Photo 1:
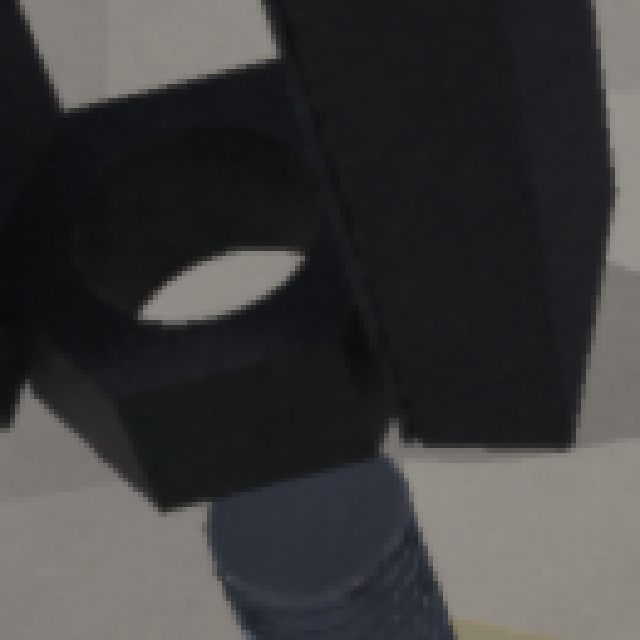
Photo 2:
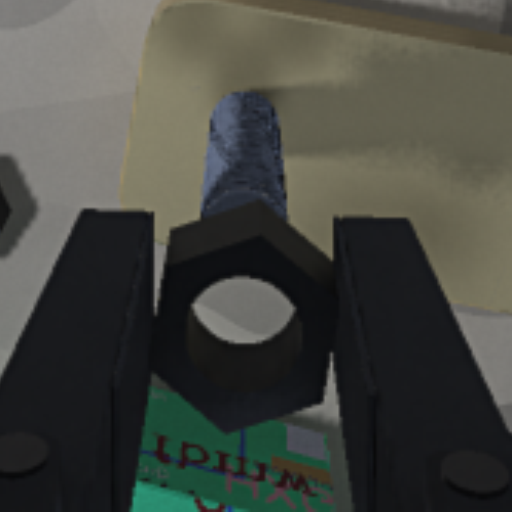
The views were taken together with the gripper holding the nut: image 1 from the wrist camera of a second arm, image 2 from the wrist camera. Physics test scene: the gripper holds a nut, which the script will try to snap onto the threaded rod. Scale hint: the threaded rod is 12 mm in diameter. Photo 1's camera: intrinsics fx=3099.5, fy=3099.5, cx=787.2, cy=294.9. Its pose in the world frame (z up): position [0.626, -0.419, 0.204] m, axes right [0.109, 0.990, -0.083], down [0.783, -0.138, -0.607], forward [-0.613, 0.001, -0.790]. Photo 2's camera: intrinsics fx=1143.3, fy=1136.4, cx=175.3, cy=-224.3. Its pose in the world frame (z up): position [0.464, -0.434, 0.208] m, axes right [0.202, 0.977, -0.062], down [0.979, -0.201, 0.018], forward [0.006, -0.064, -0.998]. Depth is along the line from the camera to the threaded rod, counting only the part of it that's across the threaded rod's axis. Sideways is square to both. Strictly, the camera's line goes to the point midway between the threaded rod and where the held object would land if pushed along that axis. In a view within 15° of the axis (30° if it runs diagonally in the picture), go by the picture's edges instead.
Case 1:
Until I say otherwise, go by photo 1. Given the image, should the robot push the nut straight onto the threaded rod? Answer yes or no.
Yes. It's lined up and straight, so slide it straight on.
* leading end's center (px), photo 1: (243, 343)
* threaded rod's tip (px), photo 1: (305, 510)
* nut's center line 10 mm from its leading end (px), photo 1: (198, 224)
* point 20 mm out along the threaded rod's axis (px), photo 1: (224, 294)
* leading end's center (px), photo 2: (243, 290)
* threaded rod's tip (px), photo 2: (243, 234)
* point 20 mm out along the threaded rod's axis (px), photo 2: (243, 309)
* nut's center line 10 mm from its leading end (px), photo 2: (243, 334)
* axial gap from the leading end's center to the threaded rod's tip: 15.7 mm
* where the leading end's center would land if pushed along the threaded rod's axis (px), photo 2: (243, 234)
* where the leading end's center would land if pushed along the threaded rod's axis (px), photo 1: (305, 509)
